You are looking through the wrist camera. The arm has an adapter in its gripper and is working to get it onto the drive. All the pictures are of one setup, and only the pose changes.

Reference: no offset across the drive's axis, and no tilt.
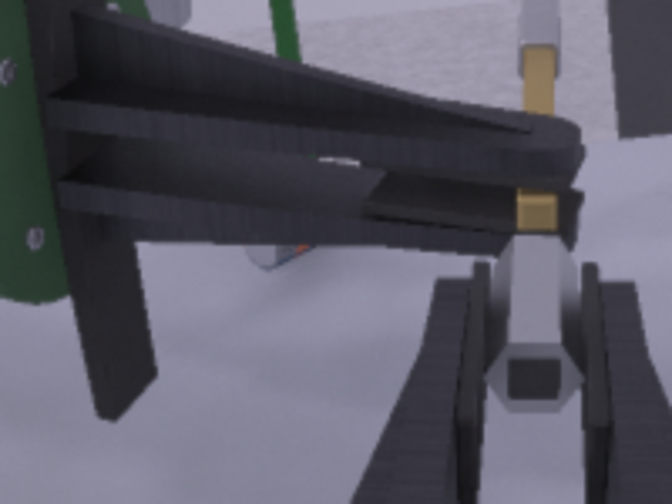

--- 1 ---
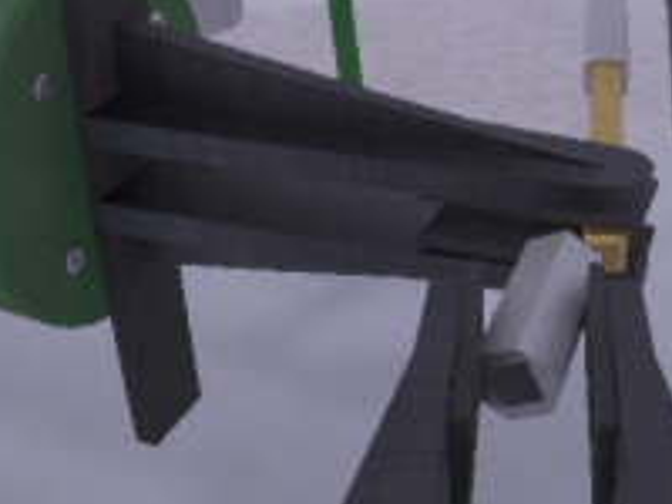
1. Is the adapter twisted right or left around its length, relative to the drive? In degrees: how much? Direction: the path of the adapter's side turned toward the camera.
25 degrees left

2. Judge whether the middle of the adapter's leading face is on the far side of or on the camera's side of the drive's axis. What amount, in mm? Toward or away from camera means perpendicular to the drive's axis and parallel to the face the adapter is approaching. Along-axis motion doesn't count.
1 mm to the camera's side

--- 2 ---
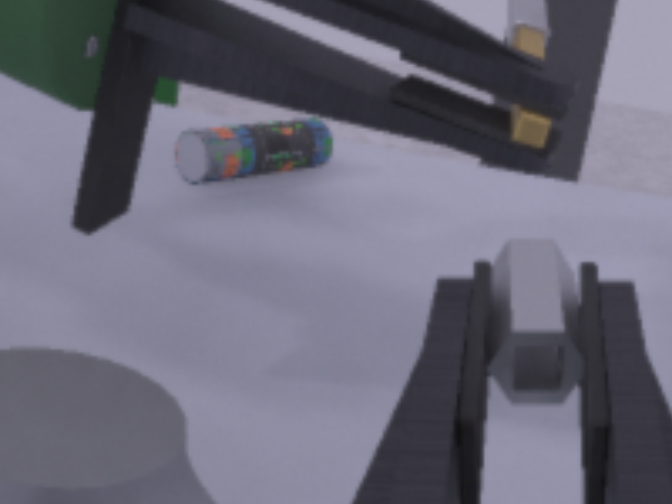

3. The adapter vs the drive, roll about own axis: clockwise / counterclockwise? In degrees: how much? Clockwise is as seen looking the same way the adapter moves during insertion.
18 degrees counterclockwise

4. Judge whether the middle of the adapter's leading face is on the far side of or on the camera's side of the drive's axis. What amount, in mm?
0 mm

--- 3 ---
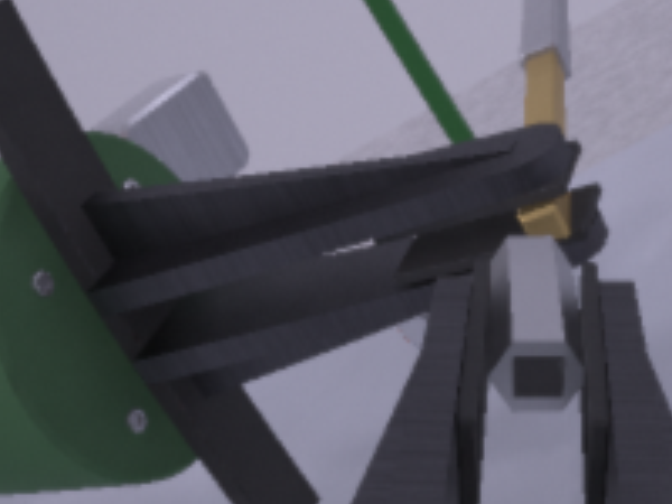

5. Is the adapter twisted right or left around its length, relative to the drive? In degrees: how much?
25 degrees right

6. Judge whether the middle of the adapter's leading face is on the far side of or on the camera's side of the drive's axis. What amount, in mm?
1 mm to the far side
